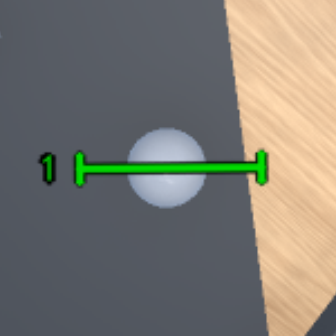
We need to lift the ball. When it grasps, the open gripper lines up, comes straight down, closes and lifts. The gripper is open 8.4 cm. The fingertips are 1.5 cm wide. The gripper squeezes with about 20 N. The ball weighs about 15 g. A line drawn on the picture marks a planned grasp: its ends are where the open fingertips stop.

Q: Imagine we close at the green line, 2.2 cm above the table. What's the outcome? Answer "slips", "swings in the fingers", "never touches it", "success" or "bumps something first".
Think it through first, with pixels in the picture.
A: Open fingertips: [79, 169] and [261, 167]
Way in: clear.
The fingers overlap it by 1.5 cm from their tips.
Width at the pads: 3.4 cm
Once gripped, the pads press on it about 10° from head-on.
Weight: about 15 g
Center of mass: [166, 168], 0.1 cm horizontally from the middle of where it's gripped
The pads can hold that.
Answer: success
